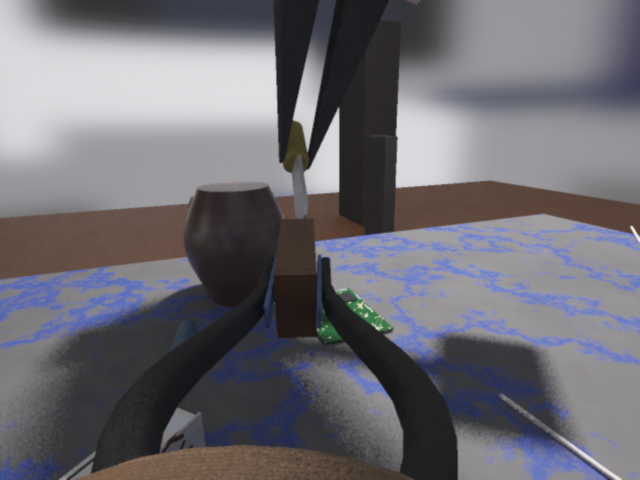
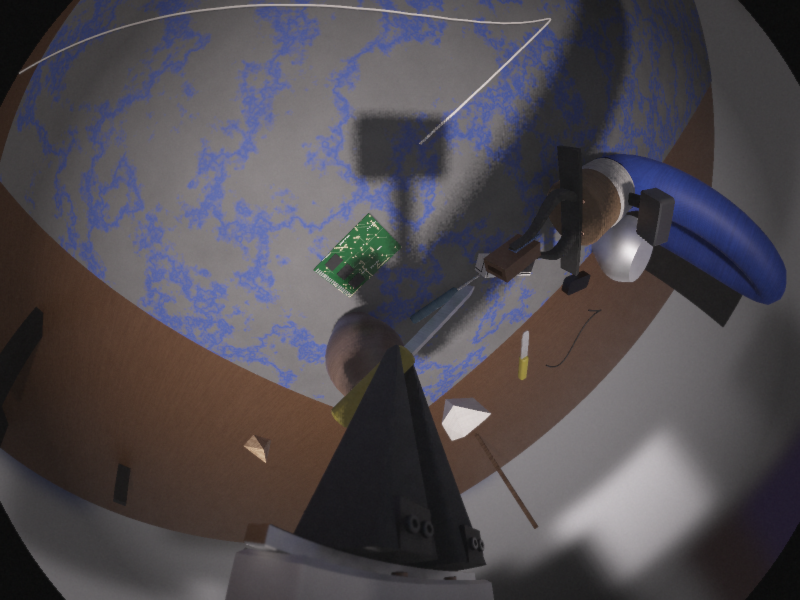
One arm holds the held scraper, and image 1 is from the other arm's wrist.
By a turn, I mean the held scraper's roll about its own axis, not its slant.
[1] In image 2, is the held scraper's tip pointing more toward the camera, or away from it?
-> away
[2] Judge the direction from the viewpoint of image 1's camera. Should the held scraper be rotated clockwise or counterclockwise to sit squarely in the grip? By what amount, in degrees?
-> 0°
